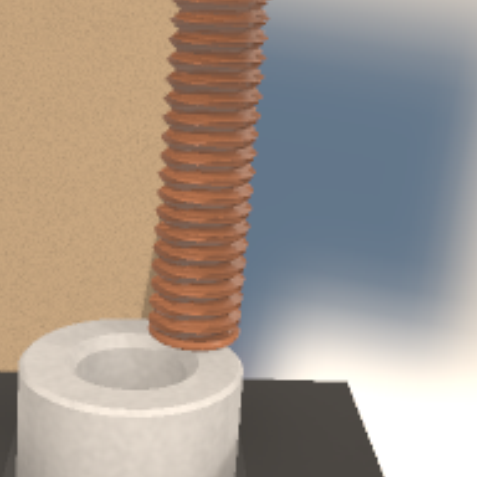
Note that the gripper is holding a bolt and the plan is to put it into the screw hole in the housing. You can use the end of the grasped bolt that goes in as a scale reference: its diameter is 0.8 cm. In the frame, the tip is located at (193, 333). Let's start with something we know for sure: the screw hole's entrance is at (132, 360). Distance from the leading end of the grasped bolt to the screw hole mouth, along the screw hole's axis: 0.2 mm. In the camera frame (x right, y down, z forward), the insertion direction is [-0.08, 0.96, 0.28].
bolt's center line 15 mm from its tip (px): (207, 163)
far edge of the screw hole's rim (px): (134, 337)
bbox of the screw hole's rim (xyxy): [76, 337, 187, 384]
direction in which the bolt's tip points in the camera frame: [-0.09, 0.96, 0.27]
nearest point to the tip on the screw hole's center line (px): (132, 357)
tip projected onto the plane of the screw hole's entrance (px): (193, 336)

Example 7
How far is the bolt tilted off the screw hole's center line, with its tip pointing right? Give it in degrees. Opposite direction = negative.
-1

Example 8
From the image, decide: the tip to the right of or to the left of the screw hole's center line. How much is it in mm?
5 mm right

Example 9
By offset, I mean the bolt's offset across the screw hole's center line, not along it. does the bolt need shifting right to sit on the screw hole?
no

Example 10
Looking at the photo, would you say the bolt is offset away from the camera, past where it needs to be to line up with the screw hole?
Yes

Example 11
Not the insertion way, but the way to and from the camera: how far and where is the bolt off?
5 mm too far from the camera
